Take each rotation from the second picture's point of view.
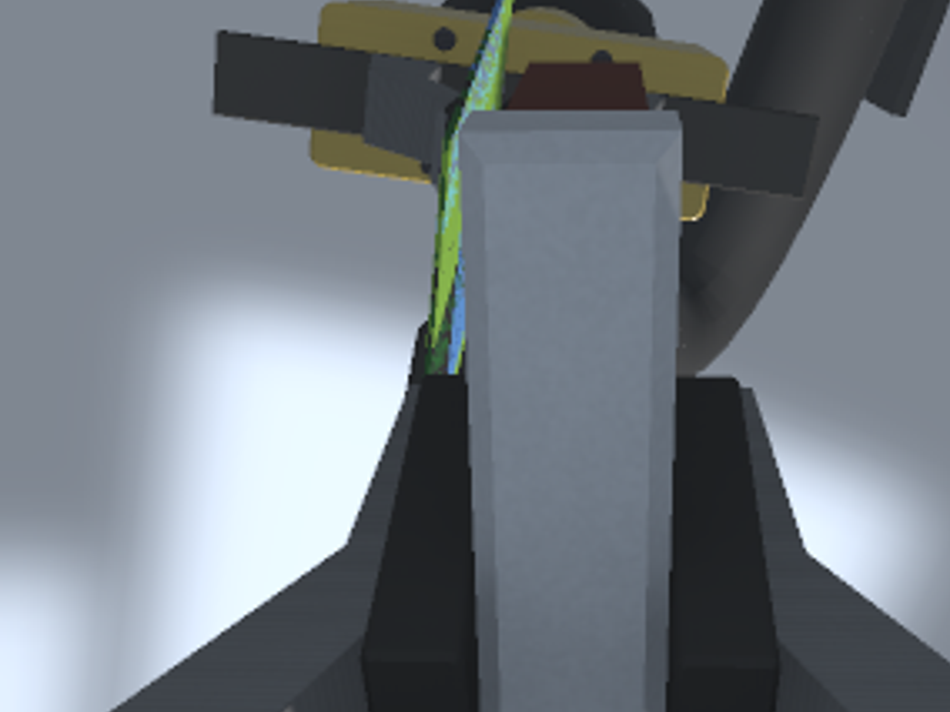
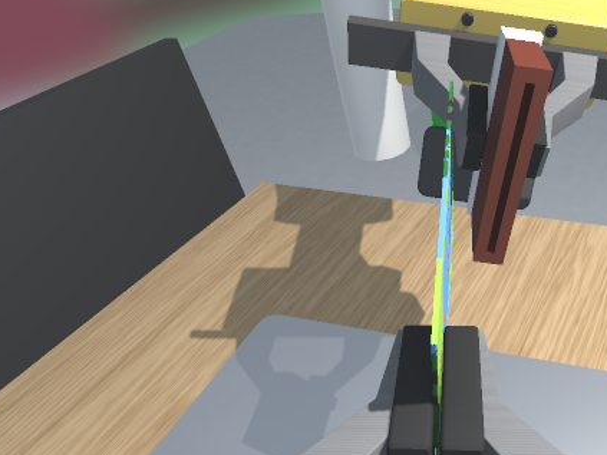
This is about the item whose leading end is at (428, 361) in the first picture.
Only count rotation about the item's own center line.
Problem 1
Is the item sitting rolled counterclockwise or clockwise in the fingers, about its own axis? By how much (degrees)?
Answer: 0°

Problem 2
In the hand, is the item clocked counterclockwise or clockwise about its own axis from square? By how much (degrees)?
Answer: 0°
